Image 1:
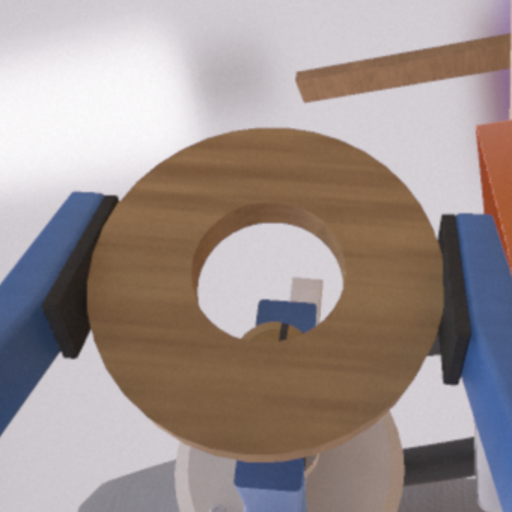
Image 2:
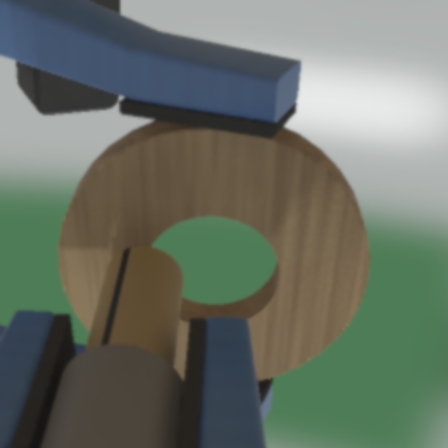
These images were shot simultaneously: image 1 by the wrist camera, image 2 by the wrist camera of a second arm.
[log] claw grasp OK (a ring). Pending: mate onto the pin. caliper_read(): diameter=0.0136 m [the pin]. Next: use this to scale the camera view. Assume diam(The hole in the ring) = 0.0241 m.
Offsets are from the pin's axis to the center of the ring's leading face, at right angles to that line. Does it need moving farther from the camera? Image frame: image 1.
No.

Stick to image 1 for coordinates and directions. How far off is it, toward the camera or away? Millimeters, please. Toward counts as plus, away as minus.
-11.5 mm
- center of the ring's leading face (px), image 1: (270, 286)
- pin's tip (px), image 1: (272, 357)
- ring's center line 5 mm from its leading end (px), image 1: (269, 273)
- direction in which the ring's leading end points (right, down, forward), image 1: [-0.03, 0.49, 0.87]
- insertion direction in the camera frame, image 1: [-0.03, 0.48, 0.88]
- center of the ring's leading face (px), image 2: (211, 275)
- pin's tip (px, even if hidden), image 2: (146, 272)
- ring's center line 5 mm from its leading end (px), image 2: (212, 259)
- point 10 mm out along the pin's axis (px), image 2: (151, 241)
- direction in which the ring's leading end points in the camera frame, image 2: [-0.06, 0.62, -0.79]
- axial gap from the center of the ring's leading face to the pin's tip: 2.0 mm
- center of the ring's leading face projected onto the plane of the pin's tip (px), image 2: (211, 281)
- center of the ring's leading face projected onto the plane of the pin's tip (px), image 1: (271, 290)
